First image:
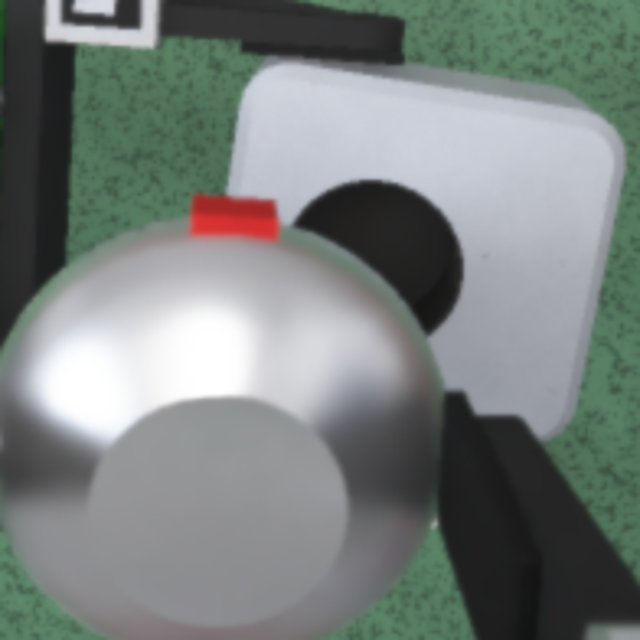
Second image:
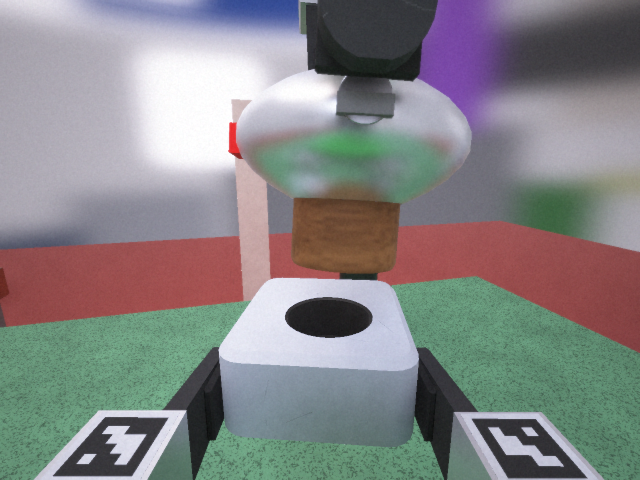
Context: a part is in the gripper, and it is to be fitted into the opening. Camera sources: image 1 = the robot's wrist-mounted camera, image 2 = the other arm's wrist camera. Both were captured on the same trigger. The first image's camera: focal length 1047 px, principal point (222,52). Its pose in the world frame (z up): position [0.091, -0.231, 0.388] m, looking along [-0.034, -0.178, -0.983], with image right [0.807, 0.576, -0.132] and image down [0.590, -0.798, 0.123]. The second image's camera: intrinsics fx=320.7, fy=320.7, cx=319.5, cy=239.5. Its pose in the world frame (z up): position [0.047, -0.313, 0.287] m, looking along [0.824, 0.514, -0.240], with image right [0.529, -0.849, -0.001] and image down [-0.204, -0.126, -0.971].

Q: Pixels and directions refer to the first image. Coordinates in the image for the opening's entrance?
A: (371,267)

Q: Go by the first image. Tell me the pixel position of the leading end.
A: (215,328)

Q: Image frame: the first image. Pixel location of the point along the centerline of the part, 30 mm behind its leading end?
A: (217,468)

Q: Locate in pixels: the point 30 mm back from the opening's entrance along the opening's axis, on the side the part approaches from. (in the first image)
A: (376,354)

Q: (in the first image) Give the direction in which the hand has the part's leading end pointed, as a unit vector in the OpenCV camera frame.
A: [-0.01, -0.19, 0.98]

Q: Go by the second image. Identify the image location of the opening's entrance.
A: (328,314)

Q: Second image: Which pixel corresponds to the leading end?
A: (342,263)

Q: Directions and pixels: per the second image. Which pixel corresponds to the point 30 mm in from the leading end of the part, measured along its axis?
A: (351,122)

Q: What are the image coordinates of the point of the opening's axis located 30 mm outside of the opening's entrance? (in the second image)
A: (329,213)

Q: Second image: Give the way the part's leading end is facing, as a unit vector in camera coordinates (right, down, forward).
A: [-0.06, 0.99, 0.09]

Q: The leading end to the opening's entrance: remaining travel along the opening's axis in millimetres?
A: 22 mm

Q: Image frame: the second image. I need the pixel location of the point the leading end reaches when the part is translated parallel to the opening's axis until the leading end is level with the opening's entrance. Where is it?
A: (340,352)

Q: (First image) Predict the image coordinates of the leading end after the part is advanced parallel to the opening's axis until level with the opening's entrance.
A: (235,270)

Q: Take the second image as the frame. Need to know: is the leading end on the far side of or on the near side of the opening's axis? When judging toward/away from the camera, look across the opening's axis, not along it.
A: Near side

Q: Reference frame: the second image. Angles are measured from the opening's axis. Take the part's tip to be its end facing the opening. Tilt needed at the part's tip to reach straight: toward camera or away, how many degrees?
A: Away, 8°

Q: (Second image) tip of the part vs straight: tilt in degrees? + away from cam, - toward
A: -8°

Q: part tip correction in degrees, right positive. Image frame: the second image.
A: 3

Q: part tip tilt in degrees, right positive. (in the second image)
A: -3

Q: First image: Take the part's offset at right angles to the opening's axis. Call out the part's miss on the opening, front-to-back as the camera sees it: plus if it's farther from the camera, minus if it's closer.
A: +4 mm
